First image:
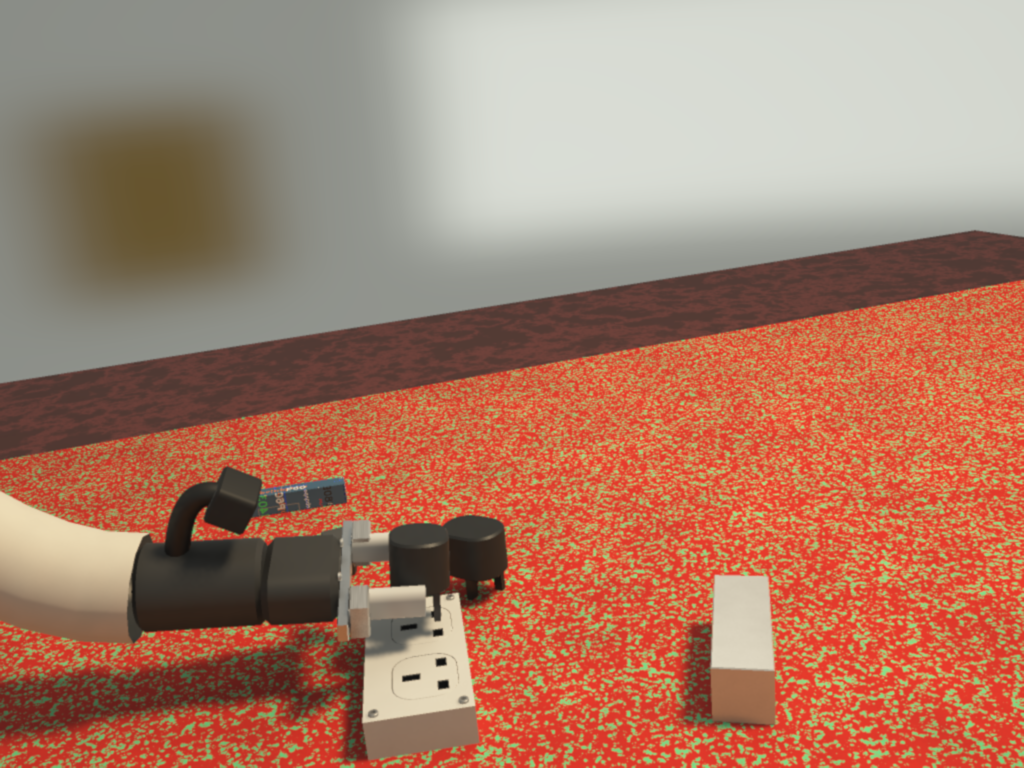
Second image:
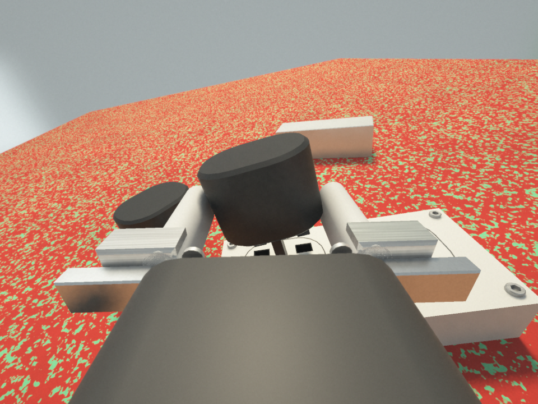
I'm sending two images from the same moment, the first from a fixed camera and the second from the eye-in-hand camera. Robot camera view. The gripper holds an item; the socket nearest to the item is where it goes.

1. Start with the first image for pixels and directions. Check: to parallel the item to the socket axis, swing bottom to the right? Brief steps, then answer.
Bottom at (420, 613)
30 mm back along its center line: (419, 565)
If it were straight, that would be at (414, 567)
The difference has a component of 4.9 px to the right
At about 1.71 px/mm, that's 4.9 / 1.71 = 2.9 mm
Its tail end leans asin(2.9 / 30) = 6° that way, so its bottom points to the left
So: yes
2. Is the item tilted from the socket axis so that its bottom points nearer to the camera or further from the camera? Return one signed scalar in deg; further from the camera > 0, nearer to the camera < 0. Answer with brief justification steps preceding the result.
If it were straight, the item would be seen about 61° from end-on
It's seen about 67° from end-on
Its tail end leans 67 - 61 = 6° further from the camera, so its bottom points nearer to the camera
So: -6
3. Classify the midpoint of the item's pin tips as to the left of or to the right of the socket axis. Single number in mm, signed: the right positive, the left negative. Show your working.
Bottom at (420, 613), socket at (421, 625)
Gap along the axis ≈ 8.4 mm
Pushed straight in, it lands at (422, 625)
Its miss has a component of 1.1 px to the right
Scale that way ≈ 1.68 px/mm
Offset = 1.1 / 1.68 = 0.7 mm
So: 0.7
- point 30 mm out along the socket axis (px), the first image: (415, 580)
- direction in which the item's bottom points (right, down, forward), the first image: [0.01, 0.99, 0.17]
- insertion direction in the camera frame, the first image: [0.09, 0.95, 0.28]
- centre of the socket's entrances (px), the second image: (284, 264)
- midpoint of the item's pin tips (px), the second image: (283, 251)
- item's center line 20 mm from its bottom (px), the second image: (271, 215)
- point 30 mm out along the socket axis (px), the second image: (275, 215)
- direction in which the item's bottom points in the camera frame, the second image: [0.28, 0.85, 0.45]
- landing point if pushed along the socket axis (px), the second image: (285, 263)
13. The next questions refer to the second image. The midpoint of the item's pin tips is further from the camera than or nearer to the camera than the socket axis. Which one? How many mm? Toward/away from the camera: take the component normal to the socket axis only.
0.6 mm further
